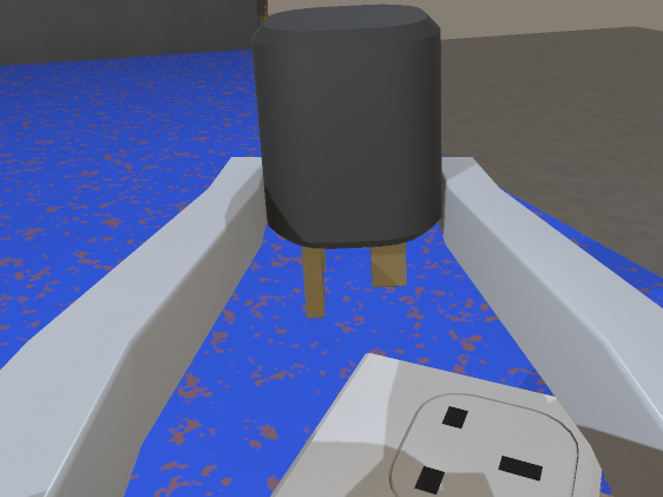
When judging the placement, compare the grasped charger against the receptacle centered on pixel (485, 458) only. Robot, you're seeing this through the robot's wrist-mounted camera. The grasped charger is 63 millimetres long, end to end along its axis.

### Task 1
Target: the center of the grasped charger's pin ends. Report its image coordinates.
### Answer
(357, 285)

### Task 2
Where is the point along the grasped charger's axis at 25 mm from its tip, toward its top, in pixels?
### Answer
(352, 186)

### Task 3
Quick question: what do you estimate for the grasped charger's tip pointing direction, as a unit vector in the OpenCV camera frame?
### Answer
[0.05, 0.95, 0.31]

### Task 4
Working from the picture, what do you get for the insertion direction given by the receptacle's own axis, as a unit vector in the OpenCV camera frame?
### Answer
[0.00, 0.96, 0.29]

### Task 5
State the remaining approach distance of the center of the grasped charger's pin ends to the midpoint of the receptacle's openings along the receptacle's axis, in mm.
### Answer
30 mm

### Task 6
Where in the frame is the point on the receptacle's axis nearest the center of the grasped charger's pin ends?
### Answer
(494, 338)

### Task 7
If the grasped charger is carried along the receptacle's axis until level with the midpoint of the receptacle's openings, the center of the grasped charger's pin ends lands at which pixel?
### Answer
(356, 393)

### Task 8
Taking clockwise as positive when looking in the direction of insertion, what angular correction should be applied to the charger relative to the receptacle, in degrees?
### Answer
23°

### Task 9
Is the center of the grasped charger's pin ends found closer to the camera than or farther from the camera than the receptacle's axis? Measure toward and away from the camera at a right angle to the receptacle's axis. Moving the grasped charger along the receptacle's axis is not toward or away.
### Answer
farther

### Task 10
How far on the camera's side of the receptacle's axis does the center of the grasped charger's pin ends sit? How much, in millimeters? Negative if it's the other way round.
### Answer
-19

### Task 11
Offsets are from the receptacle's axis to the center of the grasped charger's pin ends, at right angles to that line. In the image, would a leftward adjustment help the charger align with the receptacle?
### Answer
No

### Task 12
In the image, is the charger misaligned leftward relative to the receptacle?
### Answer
Yes

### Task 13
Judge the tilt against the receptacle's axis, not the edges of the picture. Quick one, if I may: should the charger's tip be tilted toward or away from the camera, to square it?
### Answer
Toward

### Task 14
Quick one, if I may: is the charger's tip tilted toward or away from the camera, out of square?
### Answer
Away

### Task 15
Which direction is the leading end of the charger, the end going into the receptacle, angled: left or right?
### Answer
right

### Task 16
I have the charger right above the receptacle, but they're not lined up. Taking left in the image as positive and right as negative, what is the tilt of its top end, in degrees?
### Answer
3°

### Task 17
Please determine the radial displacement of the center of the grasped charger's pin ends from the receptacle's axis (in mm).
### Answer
36
